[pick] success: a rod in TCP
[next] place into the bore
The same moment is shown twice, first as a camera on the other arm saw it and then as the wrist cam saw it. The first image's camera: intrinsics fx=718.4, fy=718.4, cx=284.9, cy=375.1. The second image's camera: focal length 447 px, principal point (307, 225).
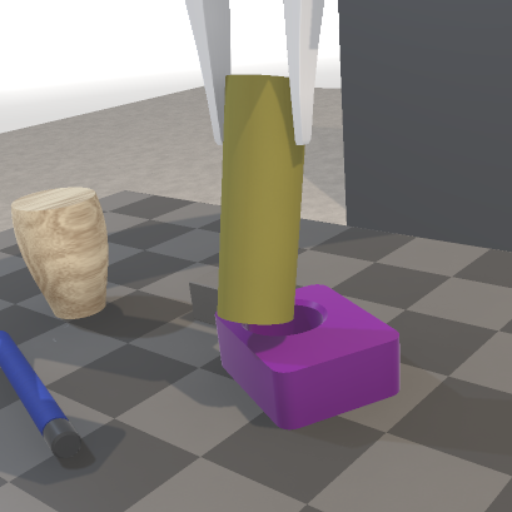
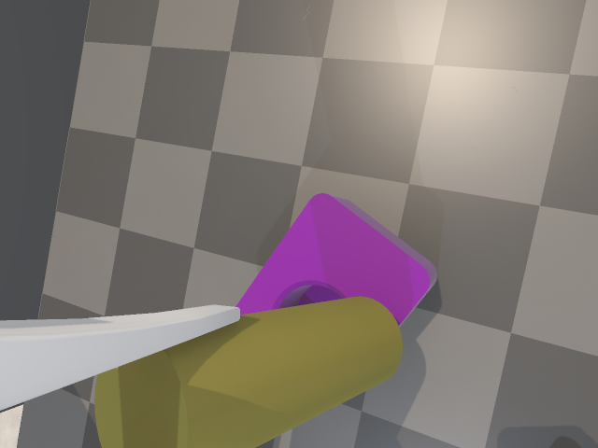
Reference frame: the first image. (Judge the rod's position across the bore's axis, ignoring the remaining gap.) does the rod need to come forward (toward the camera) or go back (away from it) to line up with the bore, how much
back, 18.8 mm

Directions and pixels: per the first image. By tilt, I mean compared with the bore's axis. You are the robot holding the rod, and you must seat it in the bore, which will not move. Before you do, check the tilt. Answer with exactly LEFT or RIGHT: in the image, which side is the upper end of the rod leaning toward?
RIGHT

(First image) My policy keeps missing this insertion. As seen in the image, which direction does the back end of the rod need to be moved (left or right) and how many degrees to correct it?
Left, 9 degrees

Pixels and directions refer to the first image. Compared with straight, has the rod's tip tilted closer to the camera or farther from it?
Closer to the camera.

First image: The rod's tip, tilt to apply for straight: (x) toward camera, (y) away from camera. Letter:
y

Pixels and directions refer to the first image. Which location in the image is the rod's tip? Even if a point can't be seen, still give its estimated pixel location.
(255, 315)

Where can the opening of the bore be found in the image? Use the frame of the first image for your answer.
(283, 316)

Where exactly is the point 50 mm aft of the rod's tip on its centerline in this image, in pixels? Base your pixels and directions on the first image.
(262, 181)

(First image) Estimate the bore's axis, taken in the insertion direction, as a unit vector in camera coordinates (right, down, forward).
[0.08, 0.87, 0.49]

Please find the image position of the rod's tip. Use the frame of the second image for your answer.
(362, 340)

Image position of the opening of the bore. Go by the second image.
(312, 328)

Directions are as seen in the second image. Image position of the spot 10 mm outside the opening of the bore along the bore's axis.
(302, 334)

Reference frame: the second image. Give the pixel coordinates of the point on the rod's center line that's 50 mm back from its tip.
(262, 372)

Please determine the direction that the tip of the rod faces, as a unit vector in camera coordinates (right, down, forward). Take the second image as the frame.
[0.59, 0.05, 0.81]

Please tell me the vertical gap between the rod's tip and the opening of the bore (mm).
10.1 mm

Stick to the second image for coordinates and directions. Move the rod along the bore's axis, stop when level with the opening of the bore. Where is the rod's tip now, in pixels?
(369, 334)

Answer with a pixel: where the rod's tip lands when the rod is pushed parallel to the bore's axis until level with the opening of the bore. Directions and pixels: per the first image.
(258, 339)

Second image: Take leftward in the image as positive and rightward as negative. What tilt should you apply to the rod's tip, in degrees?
15°

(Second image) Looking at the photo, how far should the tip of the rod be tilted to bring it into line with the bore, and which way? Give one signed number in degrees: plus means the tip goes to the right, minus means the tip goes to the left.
-15°
